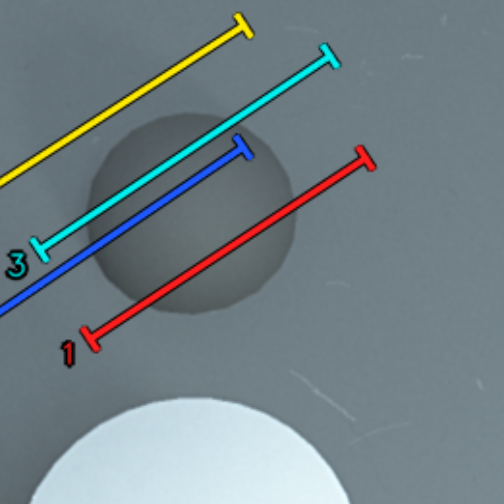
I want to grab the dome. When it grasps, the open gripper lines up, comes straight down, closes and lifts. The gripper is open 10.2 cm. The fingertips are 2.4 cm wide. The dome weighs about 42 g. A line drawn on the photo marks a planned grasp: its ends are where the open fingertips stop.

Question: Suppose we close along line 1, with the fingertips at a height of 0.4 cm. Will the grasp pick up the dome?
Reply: Yes
